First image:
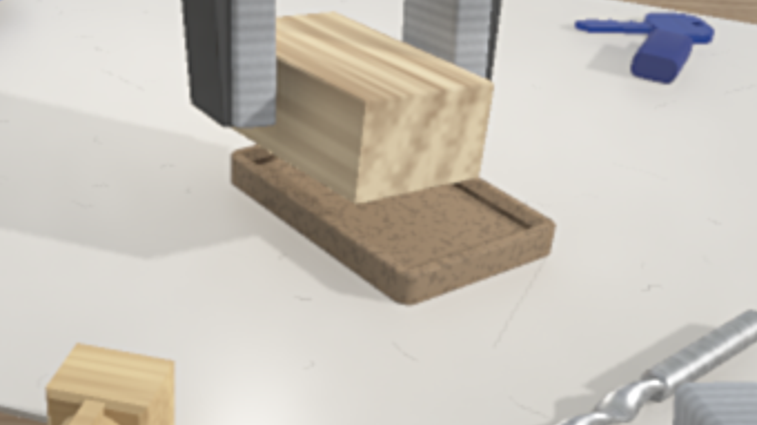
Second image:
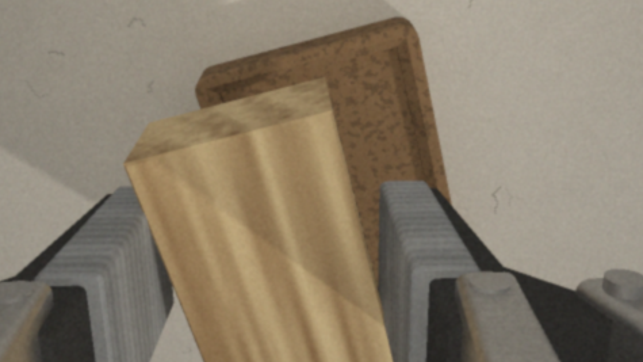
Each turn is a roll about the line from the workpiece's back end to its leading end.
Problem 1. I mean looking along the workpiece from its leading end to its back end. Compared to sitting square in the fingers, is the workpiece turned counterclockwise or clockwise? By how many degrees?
13° clockwise
